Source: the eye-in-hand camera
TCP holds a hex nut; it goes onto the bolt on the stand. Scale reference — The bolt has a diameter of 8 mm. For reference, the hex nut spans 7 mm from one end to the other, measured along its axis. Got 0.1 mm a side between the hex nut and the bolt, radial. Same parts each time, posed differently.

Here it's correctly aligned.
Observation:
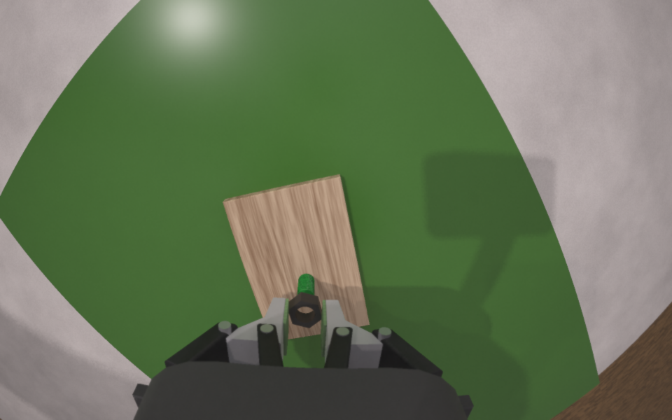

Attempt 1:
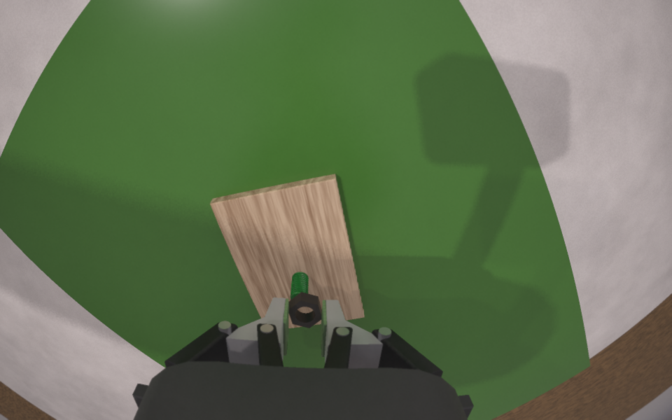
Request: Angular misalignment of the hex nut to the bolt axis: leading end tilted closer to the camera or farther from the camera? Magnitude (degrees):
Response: 11° farther

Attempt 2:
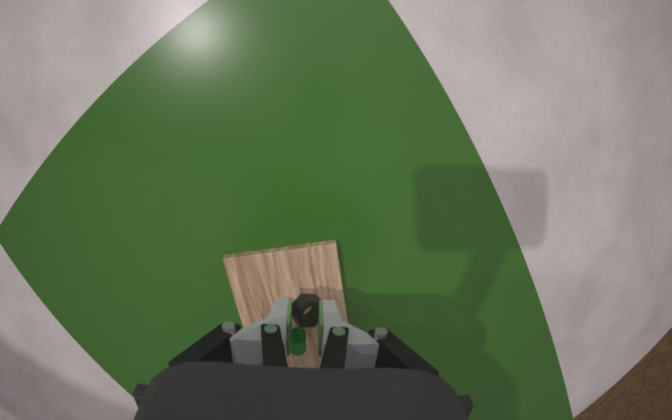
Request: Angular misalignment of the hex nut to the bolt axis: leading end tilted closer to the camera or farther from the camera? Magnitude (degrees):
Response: 0°
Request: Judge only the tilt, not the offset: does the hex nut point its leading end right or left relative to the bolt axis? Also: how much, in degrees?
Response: 29° left
